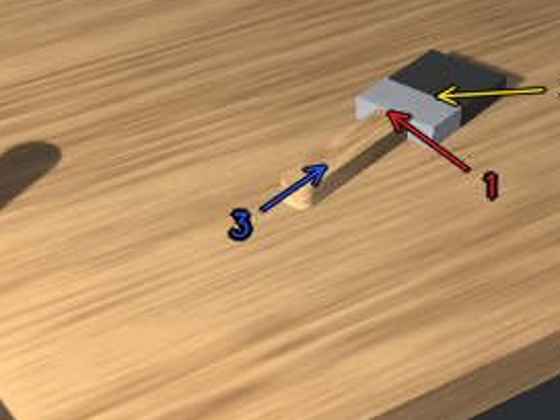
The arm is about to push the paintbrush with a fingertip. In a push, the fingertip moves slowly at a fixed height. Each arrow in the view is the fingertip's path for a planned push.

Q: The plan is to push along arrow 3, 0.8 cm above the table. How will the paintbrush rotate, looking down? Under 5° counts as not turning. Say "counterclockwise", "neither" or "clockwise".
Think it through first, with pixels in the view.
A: The push goes from [262, 209] to [323, 167].
In the view, it goes mostly right.
The center of mass is at [401, 117].
The push's line passes through the center of mass.
Pushing right, through the center of mass, slides it with almost no turn.
Answer: neither
